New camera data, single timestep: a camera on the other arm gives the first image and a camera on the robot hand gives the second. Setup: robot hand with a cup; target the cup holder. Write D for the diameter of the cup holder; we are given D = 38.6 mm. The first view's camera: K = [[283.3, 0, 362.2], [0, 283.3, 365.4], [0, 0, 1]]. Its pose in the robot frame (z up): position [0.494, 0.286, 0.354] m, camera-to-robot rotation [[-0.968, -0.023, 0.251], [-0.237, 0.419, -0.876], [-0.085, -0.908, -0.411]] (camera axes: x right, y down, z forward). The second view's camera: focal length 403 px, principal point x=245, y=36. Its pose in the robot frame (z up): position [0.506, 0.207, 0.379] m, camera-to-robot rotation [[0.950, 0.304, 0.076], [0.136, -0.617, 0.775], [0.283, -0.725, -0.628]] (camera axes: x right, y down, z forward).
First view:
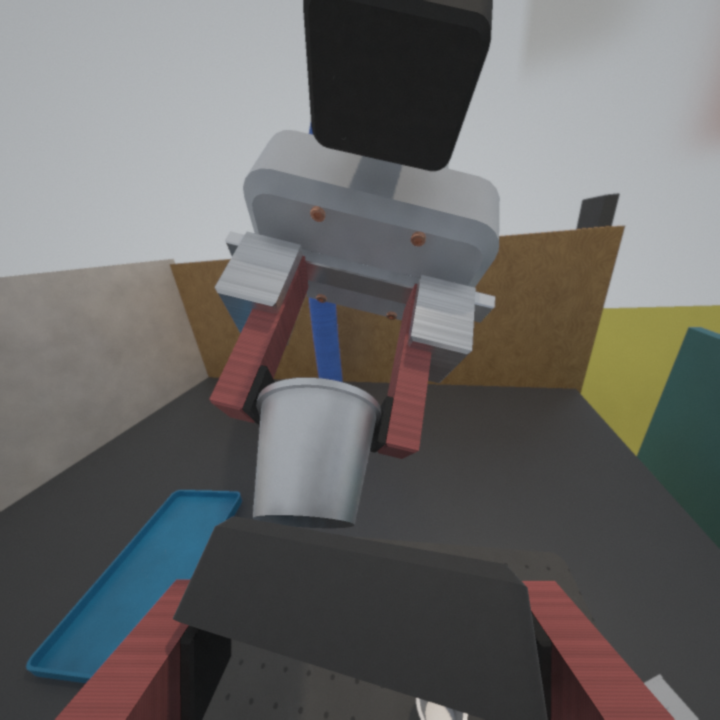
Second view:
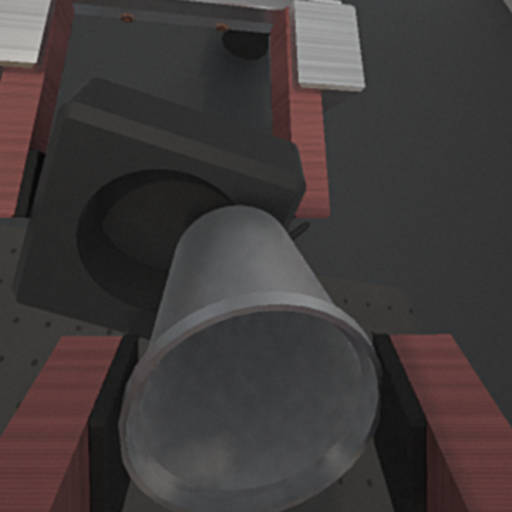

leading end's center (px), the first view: x=304, y=522
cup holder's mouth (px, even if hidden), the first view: x=363, y=556
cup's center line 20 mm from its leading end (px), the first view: x=315, y=443
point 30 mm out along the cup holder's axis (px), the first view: x=381, y=440
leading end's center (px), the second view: x=233, y=257
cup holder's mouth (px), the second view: x=163, y=245
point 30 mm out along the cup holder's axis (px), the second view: x=122, y=398
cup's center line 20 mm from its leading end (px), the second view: x=246, y=347
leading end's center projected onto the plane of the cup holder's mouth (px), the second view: x=233, y=243
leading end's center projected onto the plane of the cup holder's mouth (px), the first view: x=299, y=540
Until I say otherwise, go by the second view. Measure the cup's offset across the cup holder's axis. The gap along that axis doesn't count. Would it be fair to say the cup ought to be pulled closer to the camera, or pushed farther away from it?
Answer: pushed
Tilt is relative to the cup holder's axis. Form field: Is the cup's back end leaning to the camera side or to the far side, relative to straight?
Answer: The back end leans 5° to the camera side.
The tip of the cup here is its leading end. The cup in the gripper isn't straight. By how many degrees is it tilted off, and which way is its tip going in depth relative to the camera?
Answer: 5°, tip away from the camera
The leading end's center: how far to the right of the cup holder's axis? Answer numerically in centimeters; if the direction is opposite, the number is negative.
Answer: +1.54
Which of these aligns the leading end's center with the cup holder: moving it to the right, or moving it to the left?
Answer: left
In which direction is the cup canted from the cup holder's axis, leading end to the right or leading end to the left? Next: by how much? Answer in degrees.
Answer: left, 8°
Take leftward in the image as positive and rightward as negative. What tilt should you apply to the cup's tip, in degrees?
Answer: -8°
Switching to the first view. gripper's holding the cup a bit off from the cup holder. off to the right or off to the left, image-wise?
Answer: to the left
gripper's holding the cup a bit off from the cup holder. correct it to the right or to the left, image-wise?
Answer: to the right
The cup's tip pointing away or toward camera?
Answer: away
